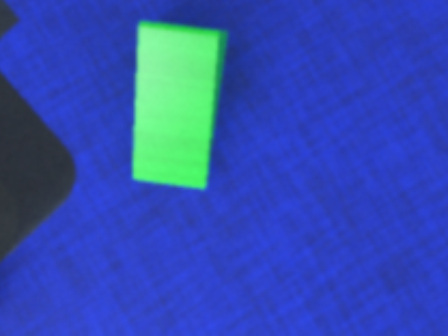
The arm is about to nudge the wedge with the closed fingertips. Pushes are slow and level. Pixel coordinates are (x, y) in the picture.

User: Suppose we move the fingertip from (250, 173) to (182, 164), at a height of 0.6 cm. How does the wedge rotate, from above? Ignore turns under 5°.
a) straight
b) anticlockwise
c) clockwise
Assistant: c
